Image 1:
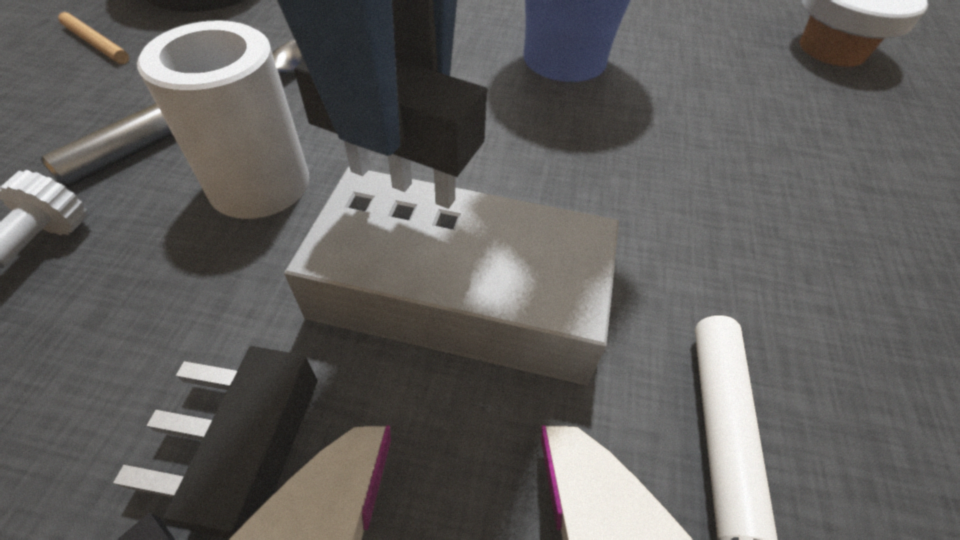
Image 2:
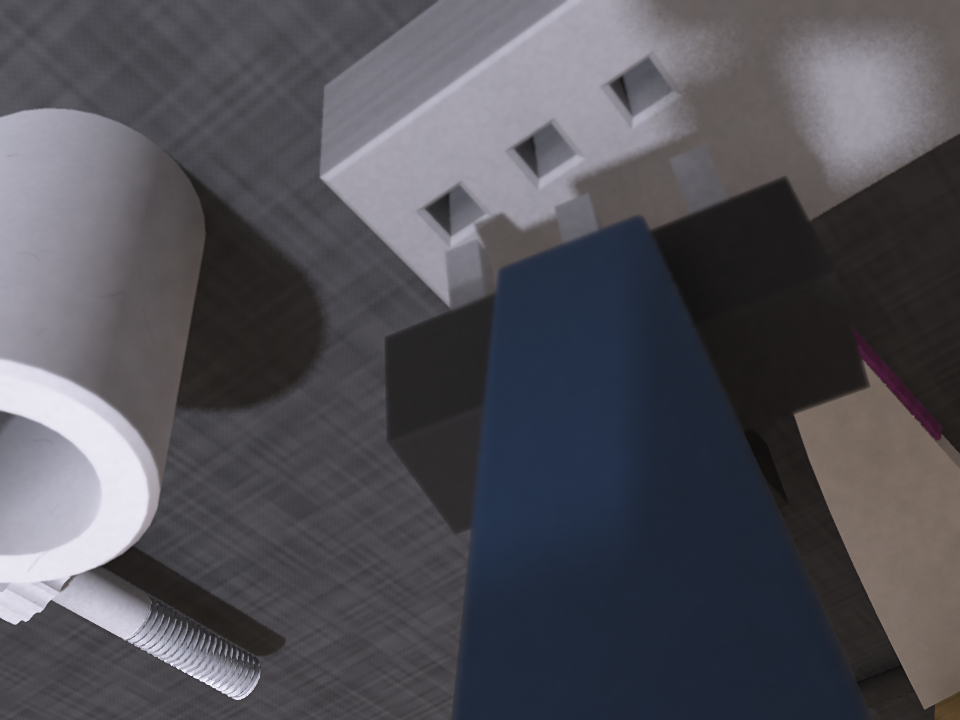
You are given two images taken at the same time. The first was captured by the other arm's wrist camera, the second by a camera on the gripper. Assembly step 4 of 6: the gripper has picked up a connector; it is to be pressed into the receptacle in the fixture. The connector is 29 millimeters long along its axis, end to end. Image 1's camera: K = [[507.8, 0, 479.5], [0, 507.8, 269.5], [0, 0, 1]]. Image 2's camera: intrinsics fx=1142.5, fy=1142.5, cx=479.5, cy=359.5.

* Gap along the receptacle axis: 10.6 mm
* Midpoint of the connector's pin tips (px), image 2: (577, 213)
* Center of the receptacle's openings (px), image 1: (402, 210)
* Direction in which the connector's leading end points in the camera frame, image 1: [-0.04, 0.61, 0.80]
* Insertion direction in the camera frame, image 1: [-0.04, 0.61, 0.80]
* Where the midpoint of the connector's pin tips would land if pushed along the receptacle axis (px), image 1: (405, 215)
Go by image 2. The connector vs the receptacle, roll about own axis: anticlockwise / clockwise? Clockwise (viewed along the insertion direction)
Clockwise
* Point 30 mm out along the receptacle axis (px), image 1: (391, 113)
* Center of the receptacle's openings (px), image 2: (545, 155)
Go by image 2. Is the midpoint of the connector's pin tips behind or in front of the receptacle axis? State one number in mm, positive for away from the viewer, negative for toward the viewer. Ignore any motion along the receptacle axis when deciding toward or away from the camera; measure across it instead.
0.9
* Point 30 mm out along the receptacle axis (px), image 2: (587, 335)
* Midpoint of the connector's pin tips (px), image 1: (402, 185)
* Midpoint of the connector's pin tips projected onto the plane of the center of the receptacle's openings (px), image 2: (563, 158)
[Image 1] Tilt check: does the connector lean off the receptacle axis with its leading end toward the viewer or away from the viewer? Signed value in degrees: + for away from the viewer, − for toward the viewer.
0
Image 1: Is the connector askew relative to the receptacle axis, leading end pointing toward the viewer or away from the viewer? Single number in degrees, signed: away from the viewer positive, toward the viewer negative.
0
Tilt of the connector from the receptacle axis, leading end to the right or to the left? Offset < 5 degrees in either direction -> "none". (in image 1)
none
